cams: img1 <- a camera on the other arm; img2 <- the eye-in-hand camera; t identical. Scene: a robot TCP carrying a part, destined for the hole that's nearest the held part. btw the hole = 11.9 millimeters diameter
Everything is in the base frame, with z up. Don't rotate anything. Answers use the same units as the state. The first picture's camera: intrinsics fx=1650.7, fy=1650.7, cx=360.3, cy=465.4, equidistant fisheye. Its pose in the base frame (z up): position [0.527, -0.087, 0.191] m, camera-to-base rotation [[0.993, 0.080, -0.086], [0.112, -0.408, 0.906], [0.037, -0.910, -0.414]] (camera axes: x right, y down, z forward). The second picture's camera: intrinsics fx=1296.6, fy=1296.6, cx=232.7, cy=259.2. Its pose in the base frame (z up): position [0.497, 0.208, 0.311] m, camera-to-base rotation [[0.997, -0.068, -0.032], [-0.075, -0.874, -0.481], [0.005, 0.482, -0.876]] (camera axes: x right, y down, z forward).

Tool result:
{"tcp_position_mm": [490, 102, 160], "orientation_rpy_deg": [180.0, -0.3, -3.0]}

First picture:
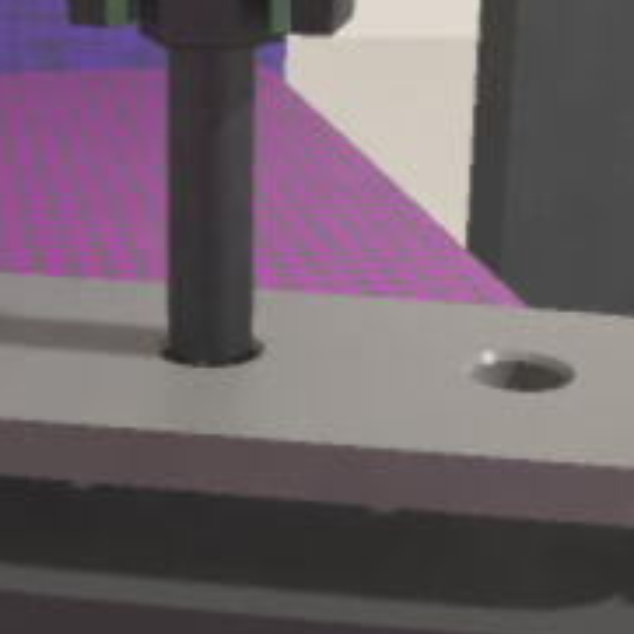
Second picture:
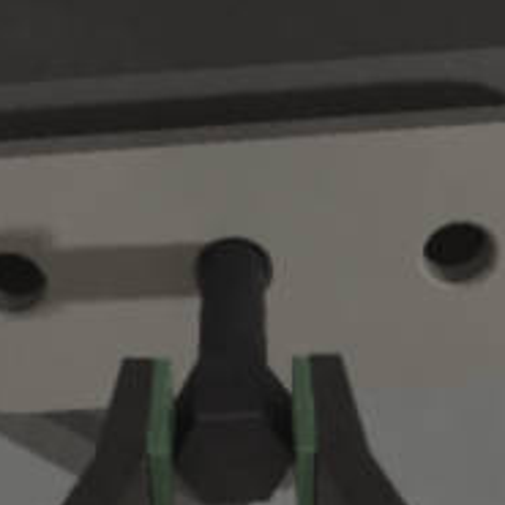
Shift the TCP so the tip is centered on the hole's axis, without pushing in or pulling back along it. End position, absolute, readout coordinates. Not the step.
[490, 102, 160]
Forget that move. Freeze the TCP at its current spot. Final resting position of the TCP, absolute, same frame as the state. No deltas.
[490, 102, 160]
